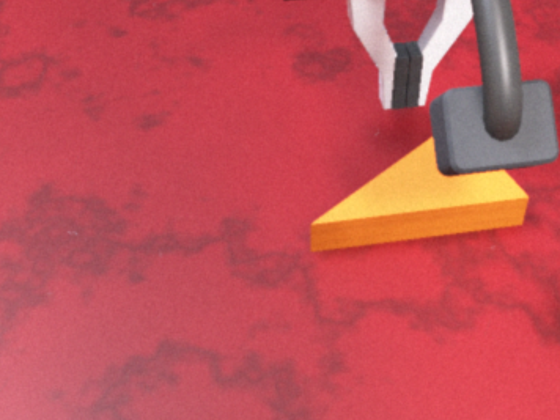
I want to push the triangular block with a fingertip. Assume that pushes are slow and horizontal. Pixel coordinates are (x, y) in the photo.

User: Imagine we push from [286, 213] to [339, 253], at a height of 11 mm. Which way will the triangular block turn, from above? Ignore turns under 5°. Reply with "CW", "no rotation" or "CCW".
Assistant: CCW

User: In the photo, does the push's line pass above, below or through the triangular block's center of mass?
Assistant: Below it

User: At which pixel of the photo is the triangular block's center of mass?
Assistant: [432, 192]

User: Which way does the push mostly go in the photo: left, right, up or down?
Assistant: right
